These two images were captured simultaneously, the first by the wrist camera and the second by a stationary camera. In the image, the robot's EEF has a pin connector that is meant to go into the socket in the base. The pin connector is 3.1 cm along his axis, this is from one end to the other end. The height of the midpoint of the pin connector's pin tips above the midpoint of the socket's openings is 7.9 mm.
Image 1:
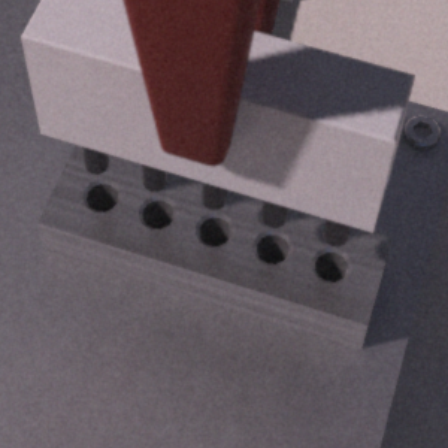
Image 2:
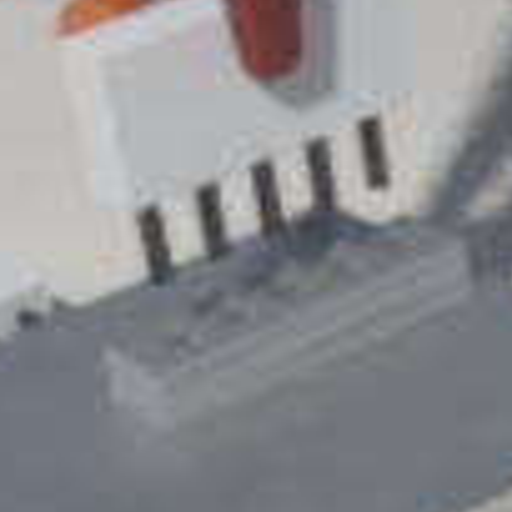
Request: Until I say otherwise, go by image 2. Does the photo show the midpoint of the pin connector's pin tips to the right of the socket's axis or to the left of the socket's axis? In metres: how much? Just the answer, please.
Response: 0.0003 m left

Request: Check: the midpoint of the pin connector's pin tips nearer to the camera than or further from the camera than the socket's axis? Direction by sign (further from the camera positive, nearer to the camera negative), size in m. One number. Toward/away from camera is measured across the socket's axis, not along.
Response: 0.0000
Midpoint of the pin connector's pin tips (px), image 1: x=214, y=199
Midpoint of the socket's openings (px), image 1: x=215, y=230
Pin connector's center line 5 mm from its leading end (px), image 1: x=214, y=179
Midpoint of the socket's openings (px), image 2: x=286, y=290
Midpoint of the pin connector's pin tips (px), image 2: x=273, y=231
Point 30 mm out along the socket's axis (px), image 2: x=244, y=61
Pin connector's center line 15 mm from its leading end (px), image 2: x=252, y=117
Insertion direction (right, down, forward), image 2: [0.17, 0.92, 0.34]
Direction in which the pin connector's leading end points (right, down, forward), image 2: [0.17, 0.93, 0.34]
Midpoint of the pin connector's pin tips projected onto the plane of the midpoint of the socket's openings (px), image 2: x=284, y=290
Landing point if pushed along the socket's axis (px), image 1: x=214, y=228
